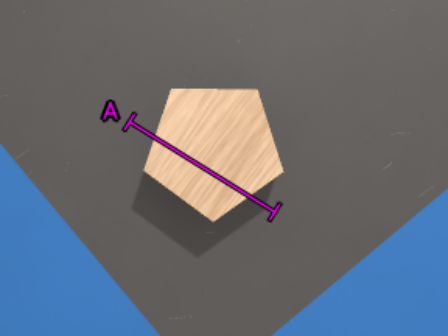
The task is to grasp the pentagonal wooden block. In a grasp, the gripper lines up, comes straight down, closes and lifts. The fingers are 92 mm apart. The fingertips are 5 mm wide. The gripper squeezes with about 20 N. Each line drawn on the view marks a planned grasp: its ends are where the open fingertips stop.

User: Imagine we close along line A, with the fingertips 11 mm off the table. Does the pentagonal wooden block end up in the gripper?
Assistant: Yes.
